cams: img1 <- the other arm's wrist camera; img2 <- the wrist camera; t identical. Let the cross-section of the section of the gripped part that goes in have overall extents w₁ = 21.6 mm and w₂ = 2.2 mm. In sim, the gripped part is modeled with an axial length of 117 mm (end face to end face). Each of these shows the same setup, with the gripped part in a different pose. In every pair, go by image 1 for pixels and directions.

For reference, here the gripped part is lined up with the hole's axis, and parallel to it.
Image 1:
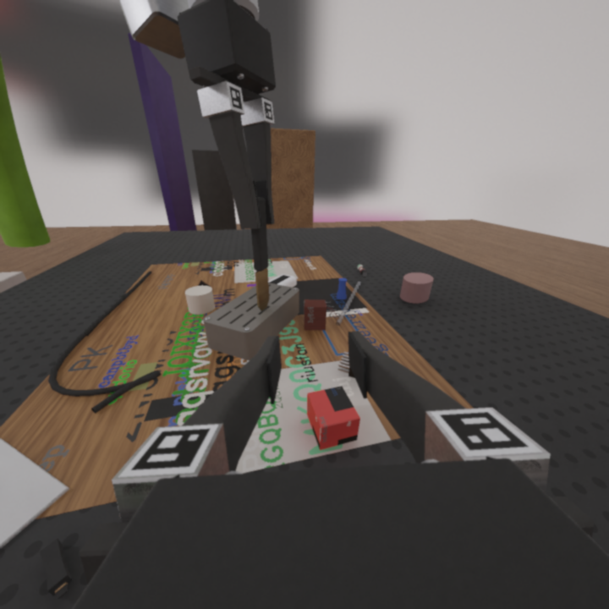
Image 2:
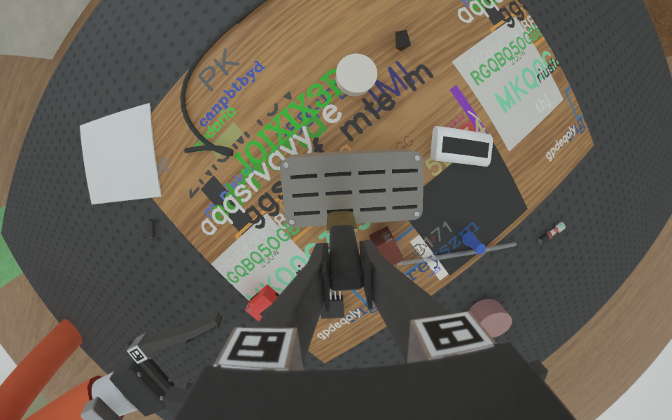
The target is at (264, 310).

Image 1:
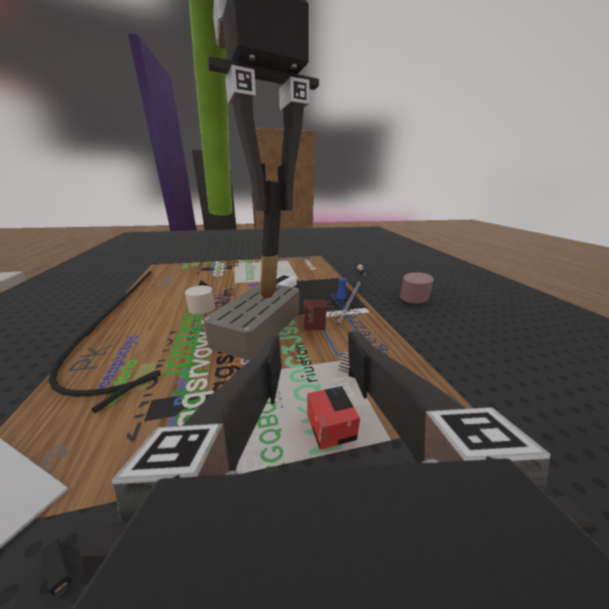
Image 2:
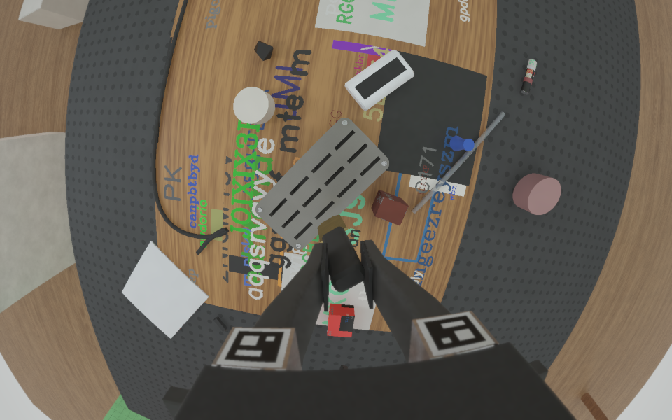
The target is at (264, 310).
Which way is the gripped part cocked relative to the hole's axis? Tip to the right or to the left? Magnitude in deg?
6 degrees left
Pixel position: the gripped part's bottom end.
(267, 298)
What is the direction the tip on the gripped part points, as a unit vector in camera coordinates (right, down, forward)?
[-0.11, 0.93, 0.36]

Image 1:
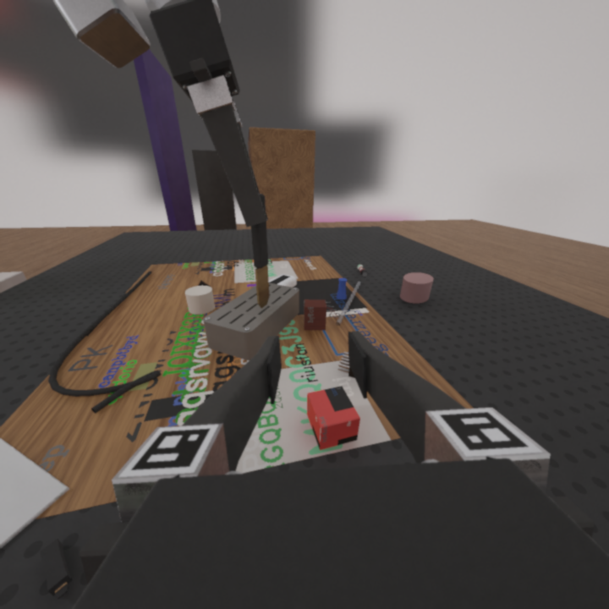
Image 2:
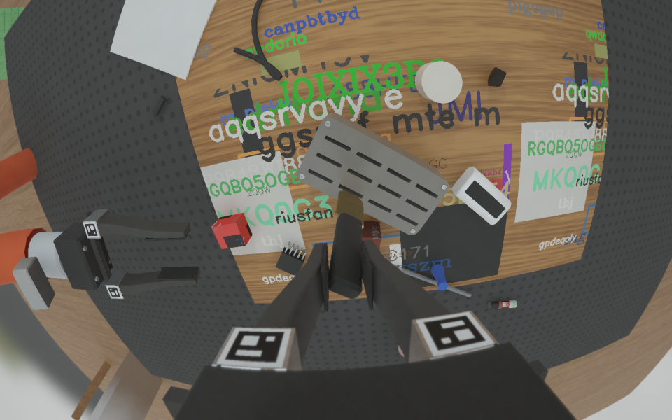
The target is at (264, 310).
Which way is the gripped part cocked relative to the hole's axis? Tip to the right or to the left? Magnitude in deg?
0 degrees
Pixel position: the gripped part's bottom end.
(264, 306)
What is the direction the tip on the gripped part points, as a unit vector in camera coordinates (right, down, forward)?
[-0.01, 0.89, 0.45]

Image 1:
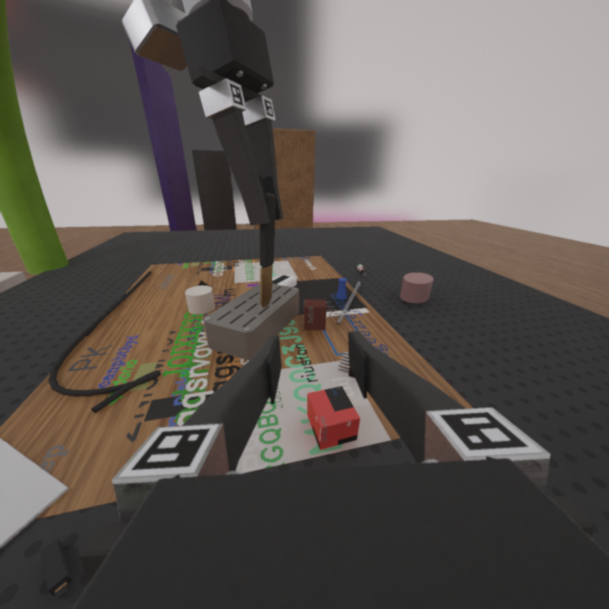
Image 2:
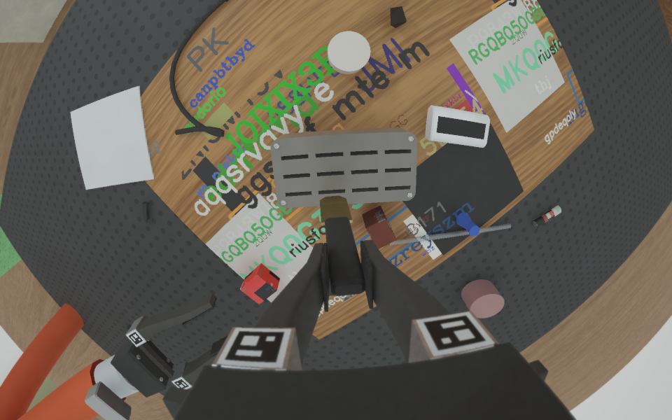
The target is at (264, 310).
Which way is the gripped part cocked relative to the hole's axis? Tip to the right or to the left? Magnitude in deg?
4 degrees left
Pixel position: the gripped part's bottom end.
(265, 306)
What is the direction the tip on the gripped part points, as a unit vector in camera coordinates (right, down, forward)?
[-0.08, 0.91, 0.42]

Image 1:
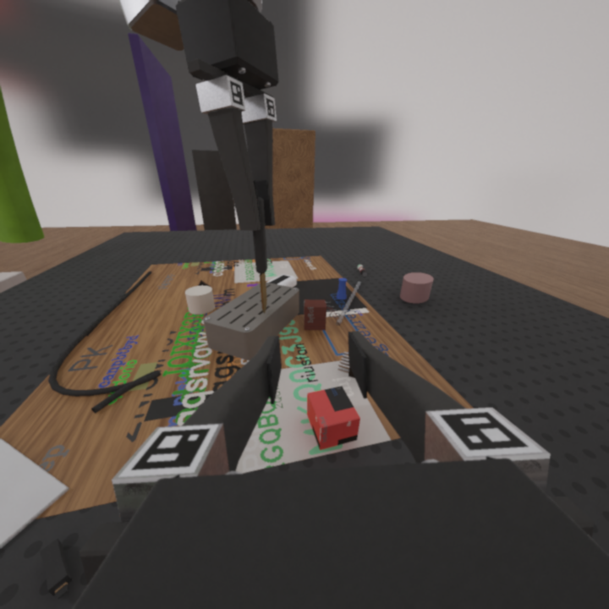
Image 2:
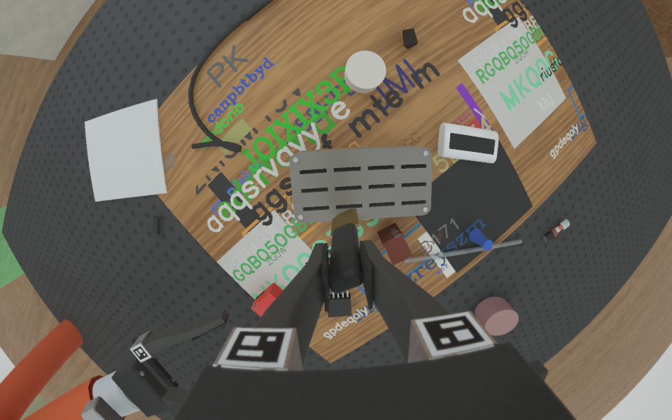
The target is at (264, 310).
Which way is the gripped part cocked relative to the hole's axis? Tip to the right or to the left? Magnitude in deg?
1 degree right
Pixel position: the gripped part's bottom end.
(265, 310)
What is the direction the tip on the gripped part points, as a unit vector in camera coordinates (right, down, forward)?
[-0.01, 0.88, 0.48]

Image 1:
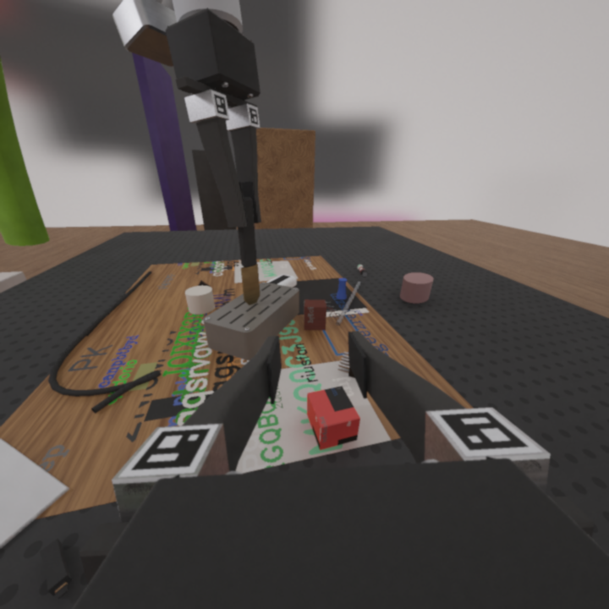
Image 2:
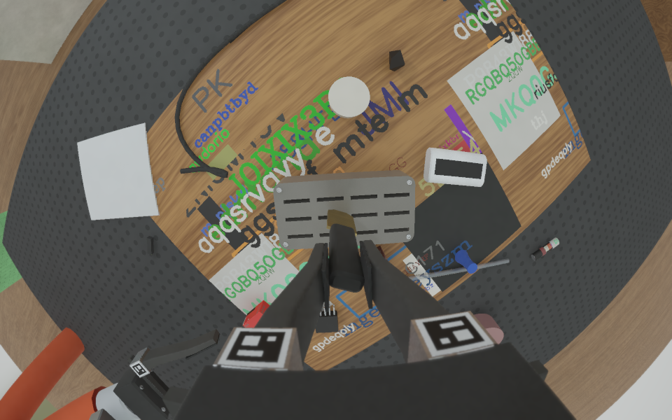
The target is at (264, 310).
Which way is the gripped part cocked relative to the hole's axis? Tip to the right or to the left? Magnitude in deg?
0 degrees
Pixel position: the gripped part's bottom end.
(252, 303)
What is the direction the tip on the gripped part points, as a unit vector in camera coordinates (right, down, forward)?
[-0.02, 0.89, 0.45]
